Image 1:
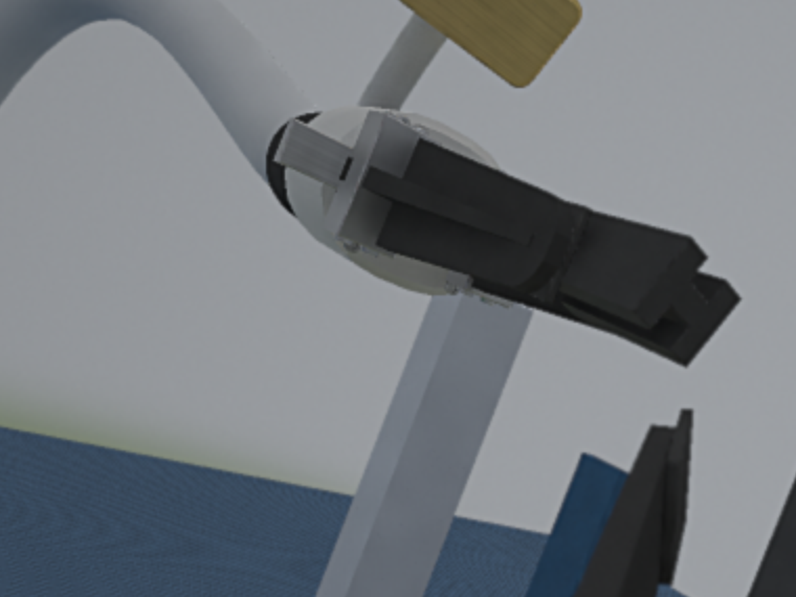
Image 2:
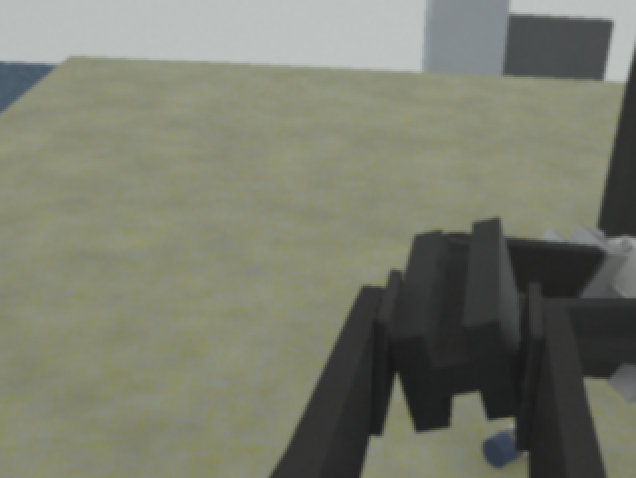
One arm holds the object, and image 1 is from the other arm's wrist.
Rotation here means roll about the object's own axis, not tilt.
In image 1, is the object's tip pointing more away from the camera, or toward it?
Toward
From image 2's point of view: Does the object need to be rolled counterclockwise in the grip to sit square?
No
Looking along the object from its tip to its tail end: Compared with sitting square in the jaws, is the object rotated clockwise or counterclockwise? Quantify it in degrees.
Clockwise, 18 degrees
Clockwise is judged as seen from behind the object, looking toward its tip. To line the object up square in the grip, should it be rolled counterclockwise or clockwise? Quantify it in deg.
Clockwise, 18 degrees
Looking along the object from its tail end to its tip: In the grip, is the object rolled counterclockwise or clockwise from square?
Counterclockwise
